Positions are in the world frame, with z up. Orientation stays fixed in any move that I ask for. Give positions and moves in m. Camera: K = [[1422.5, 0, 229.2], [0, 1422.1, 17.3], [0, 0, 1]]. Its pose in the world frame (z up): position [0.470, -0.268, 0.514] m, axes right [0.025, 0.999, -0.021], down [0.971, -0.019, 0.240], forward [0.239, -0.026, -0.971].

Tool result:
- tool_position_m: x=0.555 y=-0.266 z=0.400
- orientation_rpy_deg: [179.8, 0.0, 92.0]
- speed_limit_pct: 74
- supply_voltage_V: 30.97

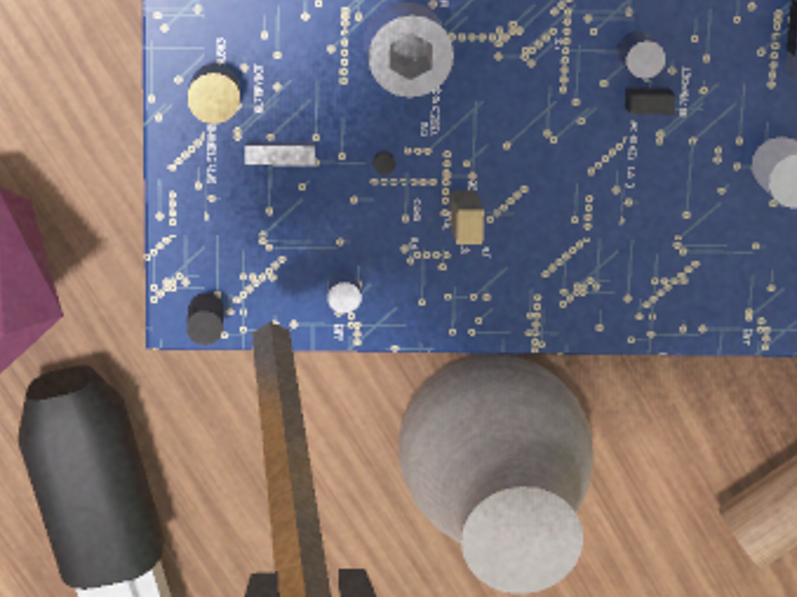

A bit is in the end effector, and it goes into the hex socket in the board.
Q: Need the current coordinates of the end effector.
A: x=0.555 y=-0.266 z=0.400
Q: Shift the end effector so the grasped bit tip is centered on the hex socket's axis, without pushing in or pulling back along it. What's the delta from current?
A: x=-0.036 y=0.019 z=0.000
